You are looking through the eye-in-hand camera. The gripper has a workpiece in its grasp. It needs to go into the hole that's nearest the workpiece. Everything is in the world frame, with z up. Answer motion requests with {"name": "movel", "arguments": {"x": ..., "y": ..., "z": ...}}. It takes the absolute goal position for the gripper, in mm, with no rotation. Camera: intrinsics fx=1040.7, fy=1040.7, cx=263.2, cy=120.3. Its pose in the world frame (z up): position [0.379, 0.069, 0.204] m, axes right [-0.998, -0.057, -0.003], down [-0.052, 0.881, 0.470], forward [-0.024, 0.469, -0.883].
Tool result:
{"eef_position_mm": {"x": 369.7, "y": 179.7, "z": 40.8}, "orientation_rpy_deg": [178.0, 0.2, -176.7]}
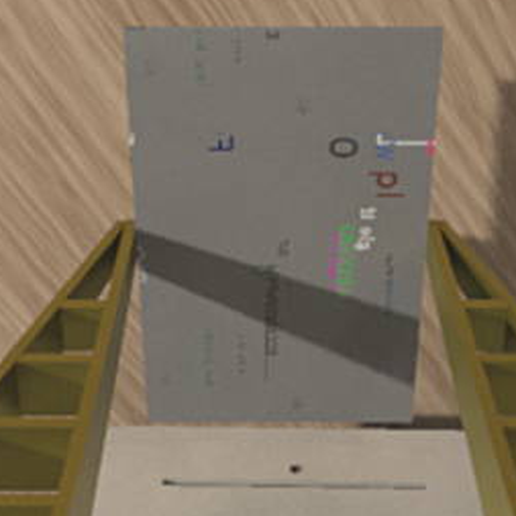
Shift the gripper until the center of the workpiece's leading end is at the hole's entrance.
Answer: {"name": "movel", "arguments": {"x": 365.7, "y": 193.3, "z": 44.5}}
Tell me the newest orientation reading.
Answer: [178.0, 0.2, -176.7]
